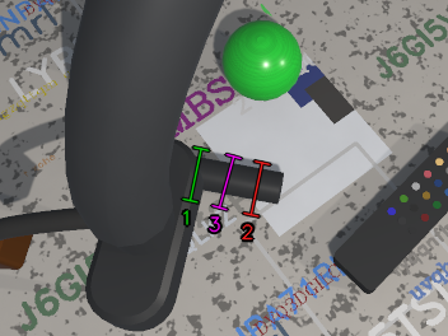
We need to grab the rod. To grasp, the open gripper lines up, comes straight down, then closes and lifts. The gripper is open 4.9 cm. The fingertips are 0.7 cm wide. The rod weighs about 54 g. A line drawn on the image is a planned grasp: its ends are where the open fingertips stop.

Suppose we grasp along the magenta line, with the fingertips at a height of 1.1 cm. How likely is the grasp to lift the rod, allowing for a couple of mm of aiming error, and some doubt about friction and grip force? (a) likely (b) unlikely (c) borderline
a
